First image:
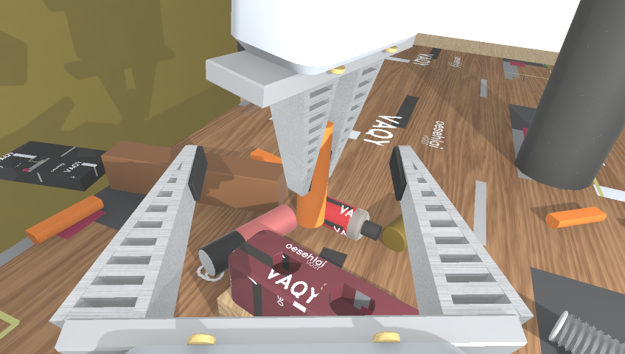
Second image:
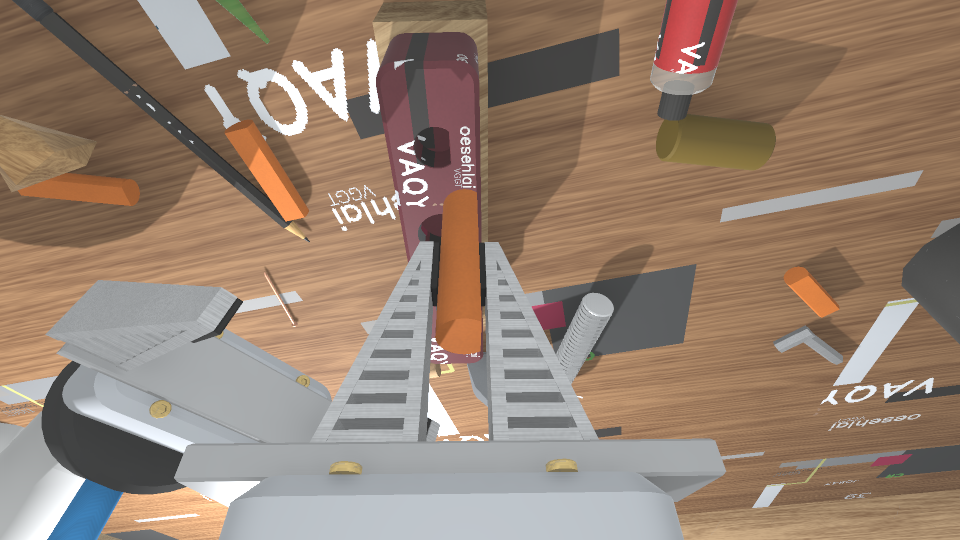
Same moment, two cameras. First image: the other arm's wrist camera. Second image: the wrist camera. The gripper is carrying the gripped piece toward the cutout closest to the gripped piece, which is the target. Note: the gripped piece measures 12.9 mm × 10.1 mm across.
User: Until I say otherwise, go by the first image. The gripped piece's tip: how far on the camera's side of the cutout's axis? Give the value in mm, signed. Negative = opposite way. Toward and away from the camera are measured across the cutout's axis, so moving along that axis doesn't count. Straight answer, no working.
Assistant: -4.0
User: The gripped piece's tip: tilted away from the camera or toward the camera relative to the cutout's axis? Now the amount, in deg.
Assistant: 0°
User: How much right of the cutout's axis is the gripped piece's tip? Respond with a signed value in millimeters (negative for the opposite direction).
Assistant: 10.6
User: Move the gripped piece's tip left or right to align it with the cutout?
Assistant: left
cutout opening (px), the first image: [286, 262]
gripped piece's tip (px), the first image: [310, 219]
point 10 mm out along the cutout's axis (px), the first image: [286, 247]
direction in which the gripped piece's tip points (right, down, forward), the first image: [-0.06, 0.83, 0.55]
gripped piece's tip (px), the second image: [464, 207]
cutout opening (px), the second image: [436, 148]
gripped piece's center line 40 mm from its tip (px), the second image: [464, 307]
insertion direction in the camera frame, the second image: [-0.02, -0.71, 0.71]
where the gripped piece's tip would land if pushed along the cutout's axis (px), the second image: [464, 164]
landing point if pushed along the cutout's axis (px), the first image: [307, 257]
